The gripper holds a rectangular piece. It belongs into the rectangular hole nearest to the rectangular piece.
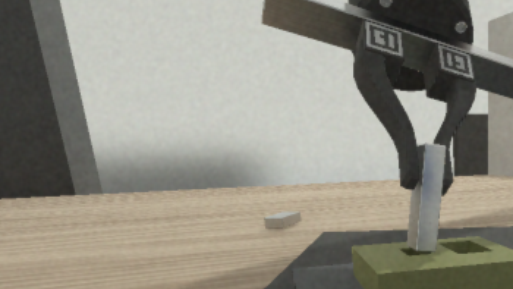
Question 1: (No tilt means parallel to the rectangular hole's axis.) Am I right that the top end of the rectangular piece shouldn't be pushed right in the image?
Yes

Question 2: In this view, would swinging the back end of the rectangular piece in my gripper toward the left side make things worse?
No

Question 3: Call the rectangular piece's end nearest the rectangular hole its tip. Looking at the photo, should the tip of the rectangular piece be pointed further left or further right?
It should be pointed further right.

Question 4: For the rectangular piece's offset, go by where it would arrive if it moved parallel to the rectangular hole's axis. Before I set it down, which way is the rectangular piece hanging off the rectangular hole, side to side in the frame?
Right

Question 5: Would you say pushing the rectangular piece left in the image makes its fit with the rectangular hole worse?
No

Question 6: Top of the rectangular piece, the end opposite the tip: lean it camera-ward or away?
Camera-ward

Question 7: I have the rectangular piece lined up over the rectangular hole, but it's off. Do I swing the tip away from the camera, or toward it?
Away from the camera.

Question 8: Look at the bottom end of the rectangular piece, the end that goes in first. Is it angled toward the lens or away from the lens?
toward
